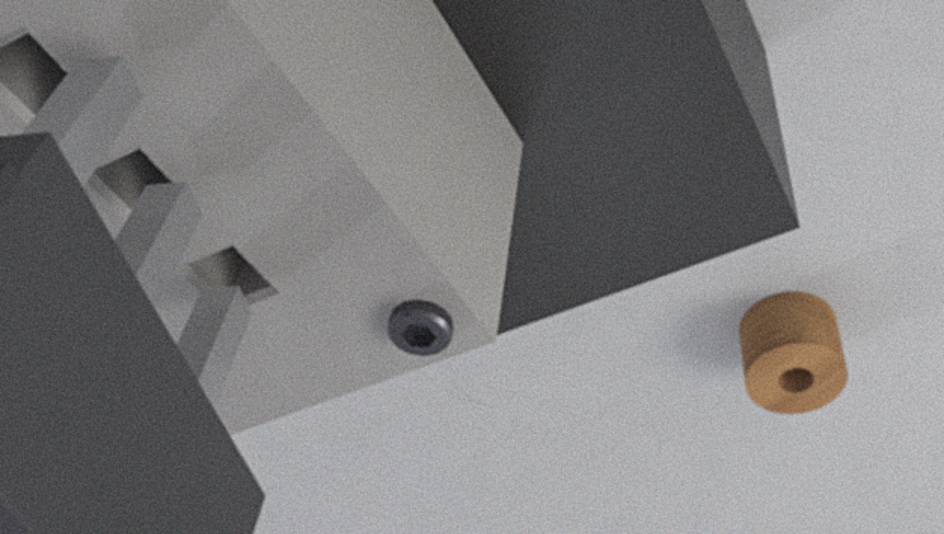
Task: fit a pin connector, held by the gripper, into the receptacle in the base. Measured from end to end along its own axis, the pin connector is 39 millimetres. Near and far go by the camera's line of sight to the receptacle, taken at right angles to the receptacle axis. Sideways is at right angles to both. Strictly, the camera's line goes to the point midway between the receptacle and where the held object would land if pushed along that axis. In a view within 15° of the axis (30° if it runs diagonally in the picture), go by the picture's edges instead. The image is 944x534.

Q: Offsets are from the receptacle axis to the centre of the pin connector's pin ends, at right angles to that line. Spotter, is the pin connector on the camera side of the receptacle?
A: Yes

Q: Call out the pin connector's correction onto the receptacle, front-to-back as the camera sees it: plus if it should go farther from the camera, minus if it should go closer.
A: +3 mm

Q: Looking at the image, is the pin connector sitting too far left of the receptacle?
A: No

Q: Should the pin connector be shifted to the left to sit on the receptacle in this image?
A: Yes

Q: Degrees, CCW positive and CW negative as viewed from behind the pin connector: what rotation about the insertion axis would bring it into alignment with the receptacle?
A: 19°

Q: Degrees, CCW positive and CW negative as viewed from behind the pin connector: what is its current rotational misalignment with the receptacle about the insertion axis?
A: -19°
